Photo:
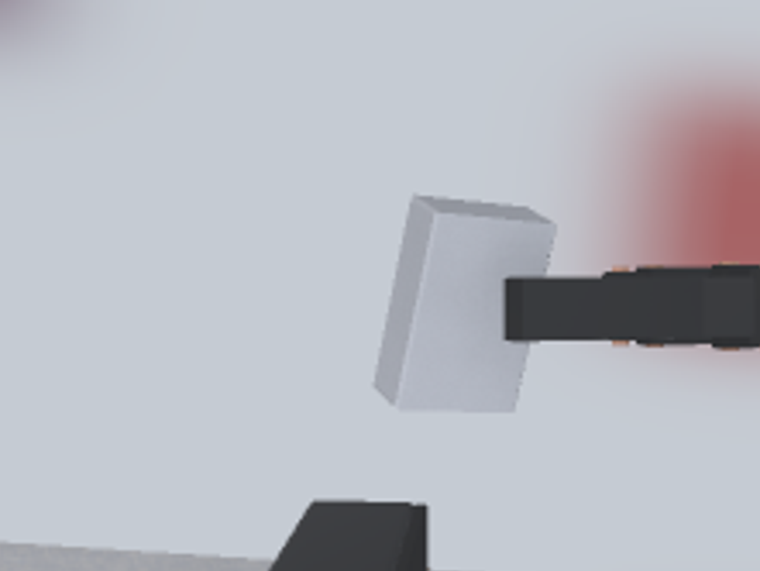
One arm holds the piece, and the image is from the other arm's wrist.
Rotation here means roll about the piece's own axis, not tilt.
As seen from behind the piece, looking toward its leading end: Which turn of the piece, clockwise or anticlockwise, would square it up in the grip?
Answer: clockwise
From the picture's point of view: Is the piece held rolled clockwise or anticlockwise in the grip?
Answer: clockwise
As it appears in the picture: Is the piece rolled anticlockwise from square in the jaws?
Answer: no
